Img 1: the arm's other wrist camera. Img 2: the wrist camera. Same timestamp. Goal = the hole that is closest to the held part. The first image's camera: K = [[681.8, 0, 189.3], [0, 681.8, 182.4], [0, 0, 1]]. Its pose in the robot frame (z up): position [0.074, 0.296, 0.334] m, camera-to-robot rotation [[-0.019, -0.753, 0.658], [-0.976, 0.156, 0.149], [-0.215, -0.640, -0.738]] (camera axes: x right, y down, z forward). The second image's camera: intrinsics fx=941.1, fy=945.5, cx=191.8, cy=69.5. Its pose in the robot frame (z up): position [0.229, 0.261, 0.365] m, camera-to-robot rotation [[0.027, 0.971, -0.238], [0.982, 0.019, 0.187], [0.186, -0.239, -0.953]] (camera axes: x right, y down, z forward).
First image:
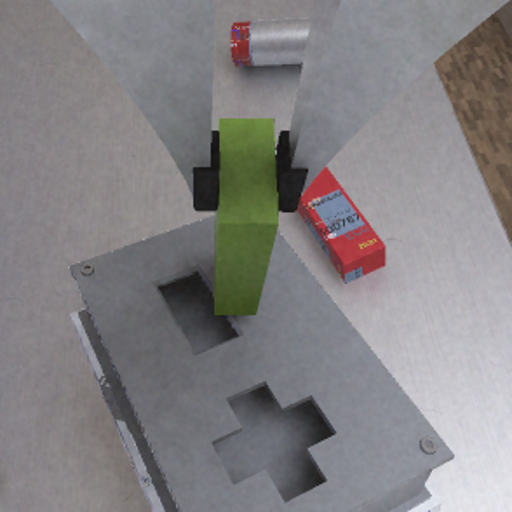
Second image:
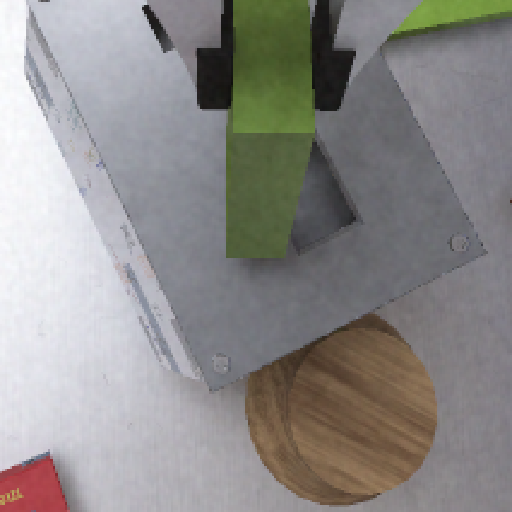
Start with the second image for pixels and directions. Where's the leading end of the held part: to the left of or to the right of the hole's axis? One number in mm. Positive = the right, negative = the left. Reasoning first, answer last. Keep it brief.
Leading end at (253,200), hole at (301,179)
Gap along the axis ≈ 12.1 mm
Pushed straight in, it lands at (252,200)
Its miss has a component of 49.7 px to the left
Scale that way ≈ 3.83 px/mm
Offset = 49.7 / 3.83 = 13.0 mm
=> -13.0
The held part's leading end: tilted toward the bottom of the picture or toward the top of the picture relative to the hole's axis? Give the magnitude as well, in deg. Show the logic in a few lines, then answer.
Leading end at (253,200)
50 mm back along its center line: (264,116)
If it were straight, that would be at (264,199)
The difference has a component of 84.1 px toward the top of the picture
At about 5.07 px/mm, that's 84.1 / 5.07 = 16.6 mm
Its tail end leans asin(16.6 / 50) = 19° that way, so its leading end points toward the bottom of the picture
=> 19° down
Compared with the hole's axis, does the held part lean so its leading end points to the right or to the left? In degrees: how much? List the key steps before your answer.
Leading end at (253,200)
50 mm back along its center line: (264,116)
If it were straight, that would be at (264,199)
The difference has a component of 1.7 px to the right
At about 5.04 px/mm, that's 1.7 / 5.04 = 0.3 mm
Its tail end leans asin(0.3 / 50) = 0° that way
=> 0°
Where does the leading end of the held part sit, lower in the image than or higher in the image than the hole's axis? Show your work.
Leading end at (253,200), hole at (301,179)
Gap along the axis ≈ 12.1 mm
Pushed straight in, it lands at (252,200)
Its miss has a component of 20.8 px toward the bottom of the picture
Scale that way ≈ 3.87 px/mm
Offset = 20.8 / 3.87 = 5.4 mm
=> lower
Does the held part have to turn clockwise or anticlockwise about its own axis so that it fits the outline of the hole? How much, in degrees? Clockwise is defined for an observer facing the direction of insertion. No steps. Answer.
27° anticlockwise
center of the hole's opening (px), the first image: (196,307)
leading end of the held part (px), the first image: (234,273)
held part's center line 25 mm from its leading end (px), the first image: (237,246)
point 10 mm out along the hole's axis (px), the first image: (196,289)
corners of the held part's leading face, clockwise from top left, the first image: (214,233), (253,234), (256,315), (213,315)
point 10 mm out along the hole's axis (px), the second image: (305,178)
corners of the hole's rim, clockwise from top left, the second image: (246,139), (301,111), (357,221), (301,249)
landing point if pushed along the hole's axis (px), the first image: (233,295)
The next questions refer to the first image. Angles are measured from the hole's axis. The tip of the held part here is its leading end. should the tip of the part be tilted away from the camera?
no
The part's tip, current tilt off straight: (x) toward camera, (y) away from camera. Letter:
y
